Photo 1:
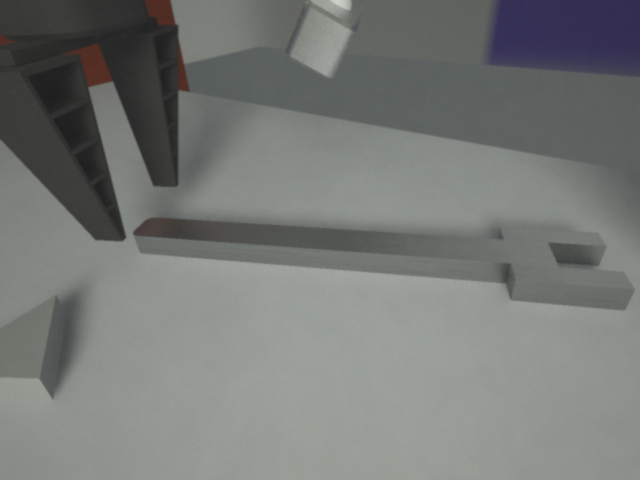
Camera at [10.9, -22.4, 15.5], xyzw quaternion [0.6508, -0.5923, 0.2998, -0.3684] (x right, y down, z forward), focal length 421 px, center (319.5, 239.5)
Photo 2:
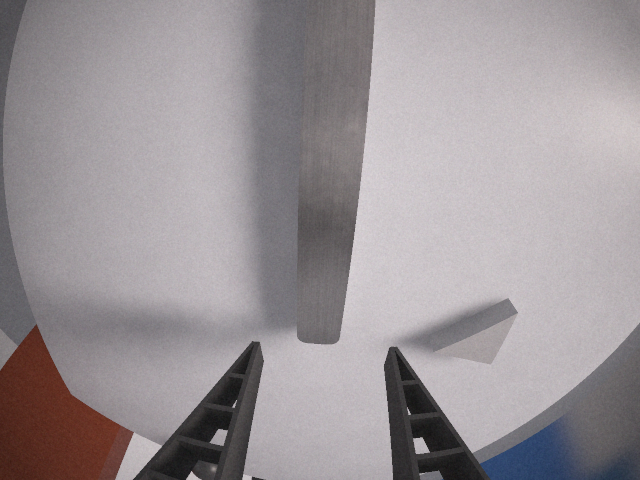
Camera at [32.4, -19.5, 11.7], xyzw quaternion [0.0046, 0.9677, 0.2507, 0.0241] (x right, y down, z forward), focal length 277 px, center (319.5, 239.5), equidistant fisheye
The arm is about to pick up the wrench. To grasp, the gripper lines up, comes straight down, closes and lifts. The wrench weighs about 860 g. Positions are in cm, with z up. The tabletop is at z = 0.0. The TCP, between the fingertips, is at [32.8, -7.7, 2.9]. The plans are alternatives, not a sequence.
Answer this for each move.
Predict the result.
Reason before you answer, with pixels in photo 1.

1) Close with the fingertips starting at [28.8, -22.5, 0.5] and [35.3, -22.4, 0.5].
Open fingertips: [372, 289] and [373, 227]
Their height above the table: 0.5 cm
Way in: clear.
The fingers overlap it by 0.9 cm from their tips.
Width at the pads: 2.5 cm
Once gripped, the pads press on it about 5° from head-on.
Weight: about 860 g
Center of mass: [374, 251], 0.1 cm horizontally from the middle of where it's gripped
The pads can hold that.
Answer: It's held firmly, and lifts cleanly.

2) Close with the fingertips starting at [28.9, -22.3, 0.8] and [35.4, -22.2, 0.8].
Open fingertips: [368, 282] and [369, 221]
Their height above the table: 0.8 cm
Way in: clear.
The fingers overlap it by 0.6 cm from their tips.
Width at the pads: 2.5 cm
Once gripped, the pads press on it about 5° from head-on.
Weight: about 860 g
Center of mass: [374, 251], 0.4 cm horizontally from the middle of where it's gripped
The pads can hold that.
Answer: It's held firmly, and lifts cleanly.
